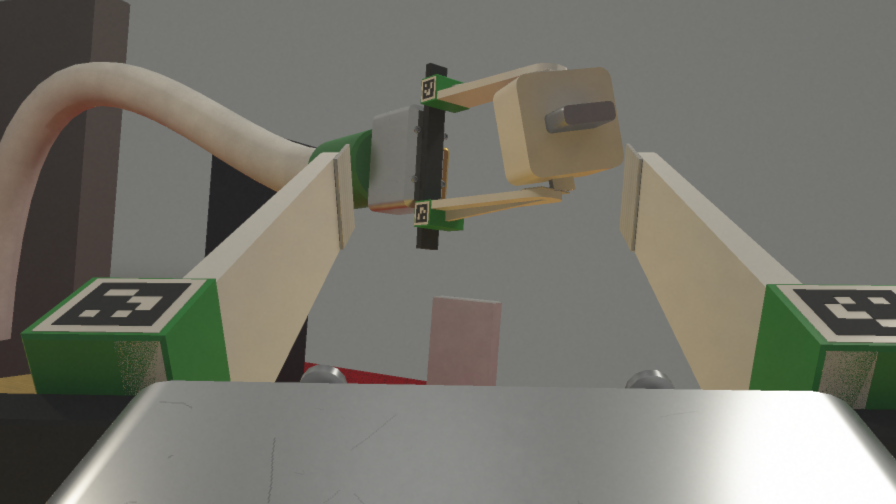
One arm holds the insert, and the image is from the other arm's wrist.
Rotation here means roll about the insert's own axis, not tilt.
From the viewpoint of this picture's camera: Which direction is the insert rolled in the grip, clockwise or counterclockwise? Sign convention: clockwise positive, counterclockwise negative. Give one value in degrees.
-13
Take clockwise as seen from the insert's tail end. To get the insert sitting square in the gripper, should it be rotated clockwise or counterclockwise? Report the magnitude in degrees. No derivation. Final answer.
Counterclockwise, 13°
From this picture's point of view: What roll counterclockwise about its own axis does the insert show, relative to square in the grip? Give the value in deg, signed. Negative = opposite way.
+13
